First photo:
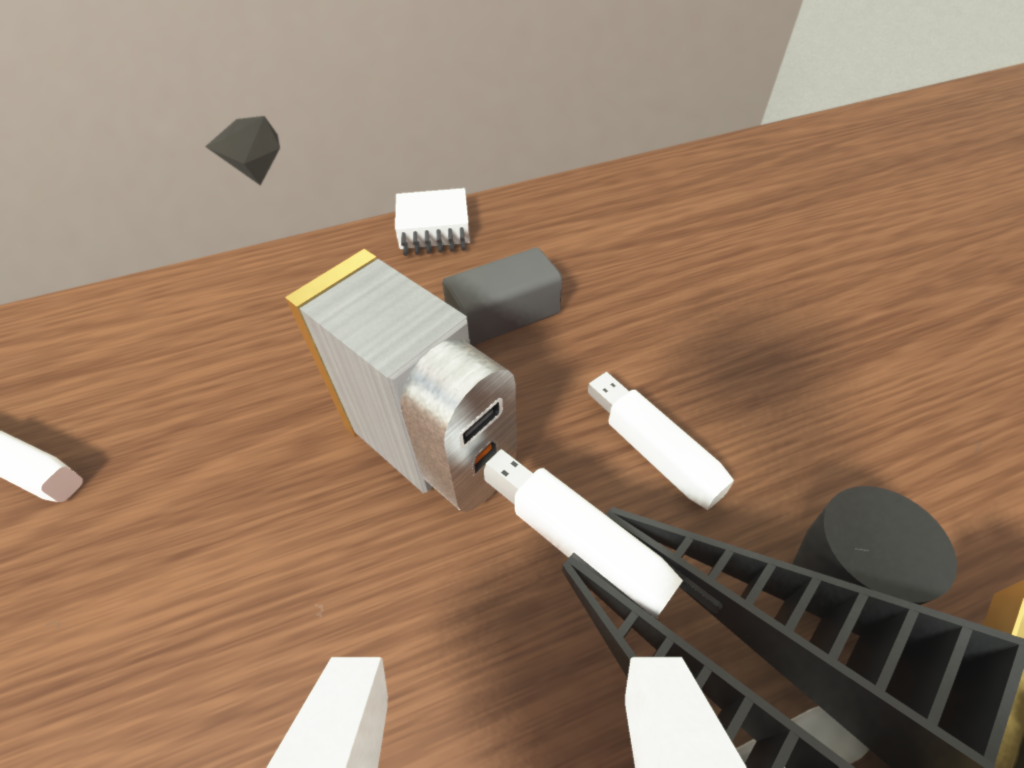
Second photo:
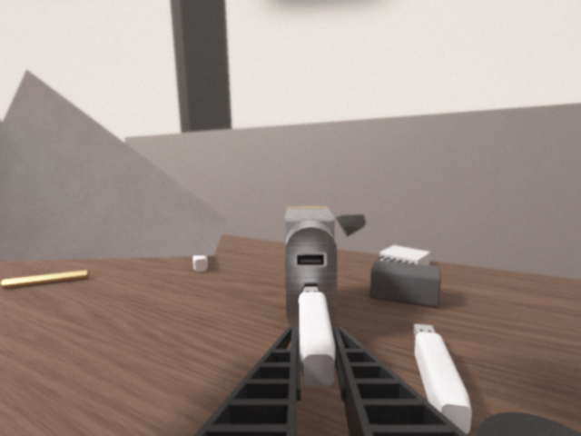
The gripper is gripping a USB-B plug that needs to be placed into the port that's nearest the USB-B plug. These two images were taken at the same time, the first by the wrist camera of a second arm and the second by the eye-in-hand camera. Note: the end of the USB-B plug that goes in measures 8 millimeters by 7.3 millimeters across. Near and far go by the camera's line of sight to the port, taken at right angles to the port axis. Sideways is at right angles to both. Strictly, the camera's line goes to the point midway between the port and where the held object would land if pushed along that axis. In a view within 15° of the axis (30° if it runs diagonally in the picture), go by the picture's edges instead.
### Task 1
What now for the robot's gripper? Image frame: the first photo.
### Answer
It's lined up and straight, so push it straight in.
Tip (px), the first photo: [493, 462]
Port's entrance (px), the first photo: [485, 456]
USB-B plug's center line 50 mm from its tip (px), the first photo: [657, 592]
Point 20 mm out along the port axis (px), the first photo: [543, 501]
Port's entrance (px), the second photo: [310, 291]
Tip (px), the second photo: [311, 294]
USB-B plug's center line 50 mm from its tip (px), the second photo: [318, 364]
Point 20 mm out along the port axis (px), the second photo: [312, 311]
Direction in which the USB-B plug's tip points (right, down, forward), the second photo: [0.02, -0.19, 0.98]
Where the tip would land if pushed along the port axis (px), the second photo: [310, 291]
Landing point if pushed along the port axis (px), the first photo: [485, 456]
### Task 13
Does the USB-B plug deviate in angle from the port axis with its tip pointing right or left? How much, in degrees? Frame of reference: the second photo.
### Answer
0°
